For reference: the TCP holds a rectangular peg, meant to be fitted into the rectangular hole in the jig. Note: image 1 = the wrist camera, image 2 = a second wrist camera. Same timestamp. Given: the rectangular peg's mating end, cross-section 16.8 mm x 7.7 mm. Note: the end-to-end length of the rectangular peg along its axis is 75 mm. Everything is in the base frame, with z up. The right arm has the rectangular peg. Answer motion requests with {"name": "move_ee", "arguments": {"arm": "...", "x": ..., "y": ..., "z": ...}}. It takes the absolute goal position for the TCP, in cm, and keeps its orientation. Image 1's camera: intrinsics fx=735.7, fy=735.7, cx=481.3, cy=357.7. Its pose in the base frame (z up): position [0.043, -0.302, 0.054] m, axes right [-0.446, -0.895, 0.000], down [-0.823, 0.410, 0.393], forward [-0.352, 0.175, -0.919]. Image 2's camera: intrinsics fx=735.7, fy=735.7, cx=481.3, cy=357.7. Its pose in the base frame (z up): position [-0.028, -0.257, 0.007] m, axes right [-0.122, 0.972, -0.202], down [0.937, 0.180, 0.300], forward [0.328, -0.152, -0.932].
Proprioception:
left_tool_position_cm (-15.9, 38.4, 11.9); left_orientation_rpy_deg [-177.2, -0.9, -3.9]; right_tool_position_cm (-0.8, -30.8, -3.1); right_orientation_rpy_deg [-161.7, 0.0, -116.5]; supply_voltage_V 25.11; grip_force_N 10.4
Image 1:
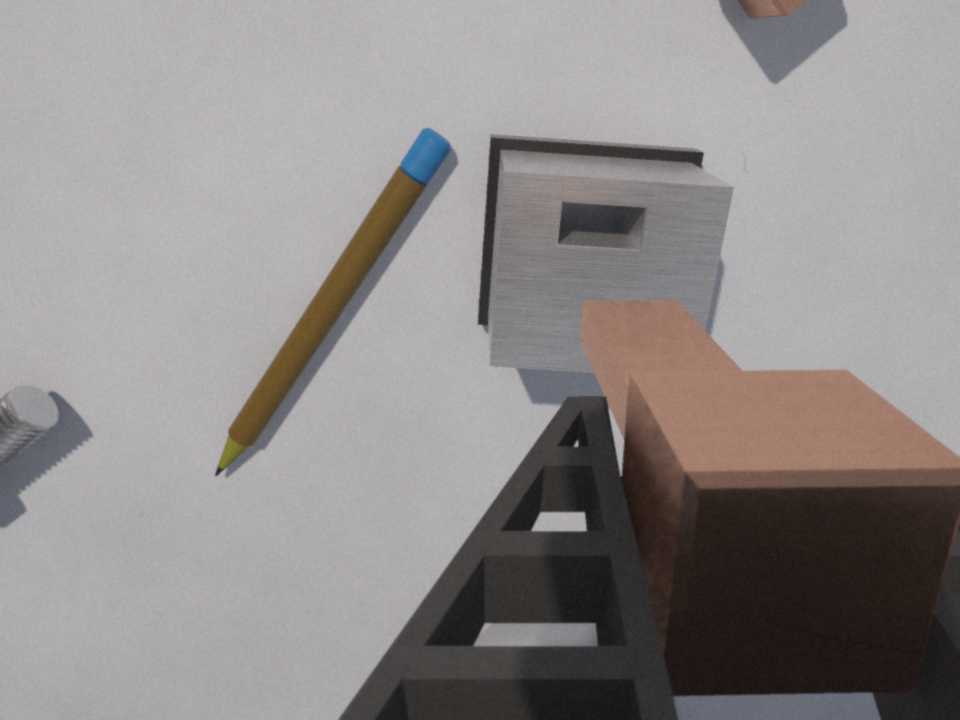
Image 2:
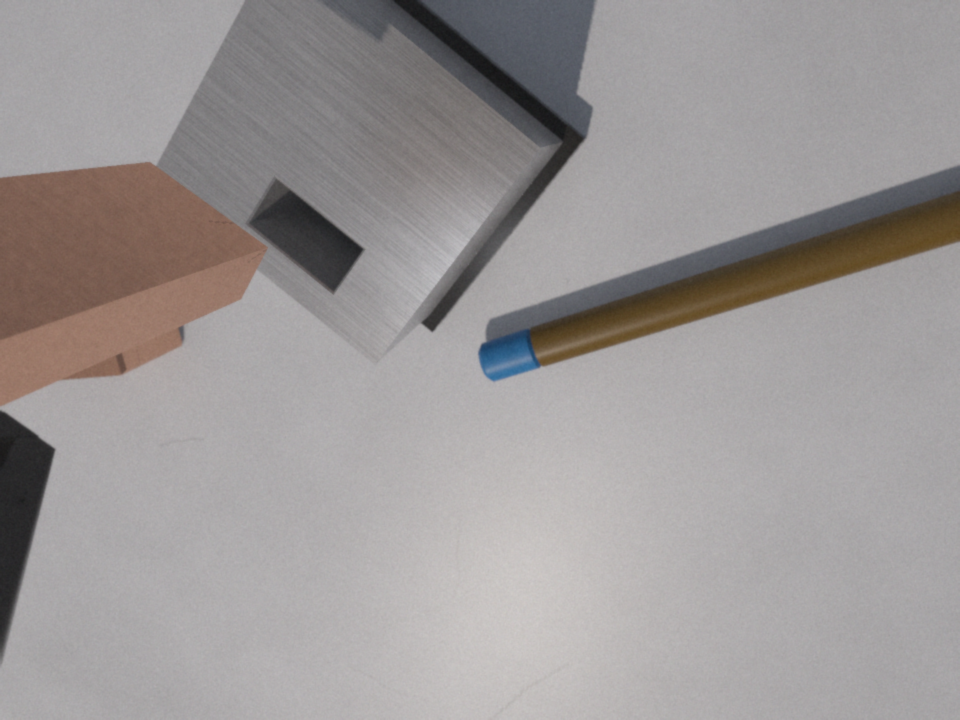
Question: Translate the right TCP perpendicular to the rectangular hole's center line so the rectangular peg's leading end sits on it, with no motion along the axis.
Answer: {"name": "move_ee", "arguments": {"arm": "right", "x": -0.1, "y": -31.2, "z": -3.1}}
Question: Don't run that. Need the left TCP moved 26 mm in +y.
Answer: {"name": "move_ee", "arguments": {"arm": "left", "x": -15.9, "y": 41.0, "z": 11.9}}
